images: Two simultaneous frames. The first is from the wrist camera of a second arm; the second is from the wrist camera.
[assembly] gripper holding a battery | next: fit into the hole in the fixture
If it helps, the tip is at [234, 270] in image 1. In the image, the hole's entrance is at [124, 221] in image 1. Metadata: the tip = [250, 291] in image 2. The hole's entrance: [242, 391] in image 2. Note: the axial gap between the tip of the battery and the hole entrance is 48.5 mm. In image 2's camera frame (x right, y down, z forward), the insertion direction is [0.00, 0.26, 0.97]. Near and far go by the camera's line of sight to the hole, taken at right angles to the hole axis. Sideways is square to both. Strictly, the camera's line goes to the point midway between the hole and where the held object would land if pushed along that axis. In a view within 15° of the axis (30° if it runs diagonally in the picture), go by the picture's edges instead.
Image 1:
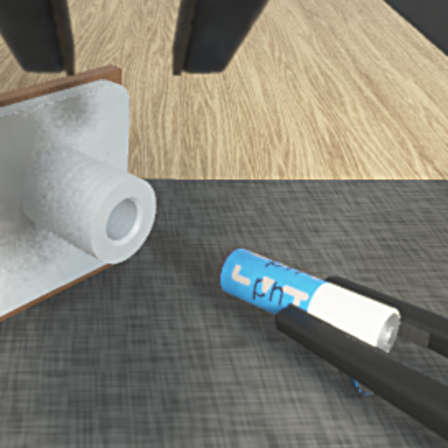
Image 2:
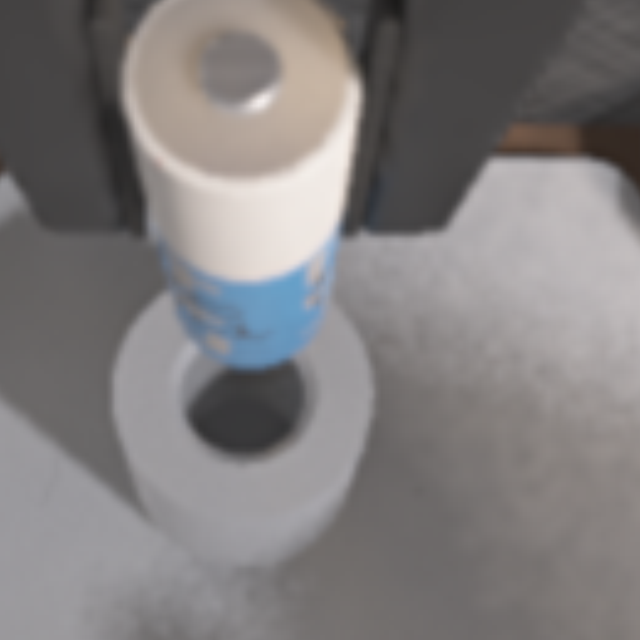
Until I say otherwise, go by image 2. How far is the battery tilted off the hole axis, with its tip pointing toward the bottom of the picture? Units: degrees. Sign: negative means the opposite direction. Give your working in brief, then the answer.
Tip at [250, 291]
50 mm back along its center line: [240, 77]
If it were straight, that would be at [254, 26]
The difference has a component of 50.2 px toward the bottom of the picture
At about 15.19 px/mm, that's 50.2 / 15.19 = 3.3 mm
Its tail end leans asin(3.3 / 50) = 4° that way, so its tip points toward the top of the picture
Final answer: -4

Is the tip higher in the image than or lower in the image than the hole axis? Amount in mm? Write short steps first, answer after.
Tip at [250, 291], hole at [242, 391]
Gap along the axis ≈ 48.5 mm
Pushed straight in, it lands at [248, 418]
Its miss has a component of 27.3 px toward the bottom of the picture
Scale that way ≈ 7.91 px/mm
Offset = 27.3 / 7.91 = 3.5 mm
Final answer: lower, 3.5 mm

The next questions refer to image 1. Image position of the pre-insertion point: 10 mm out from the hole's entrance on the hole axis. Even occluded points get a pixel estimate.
[145, 232]

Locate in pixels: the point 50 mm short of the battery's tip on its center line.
[387, 335]

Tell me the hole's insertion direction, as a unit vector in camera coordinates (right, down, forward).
[-0.70, -0.30, 0.65]

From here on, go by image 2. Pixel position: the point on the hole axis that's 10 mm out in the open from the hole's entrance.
[242, 369]

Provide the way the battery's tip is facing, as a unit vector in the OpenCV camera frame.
[0.01, 0.19, 0.98]

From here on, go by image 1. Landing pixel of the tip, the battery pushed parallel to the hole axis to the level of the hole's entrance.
[123, 213]
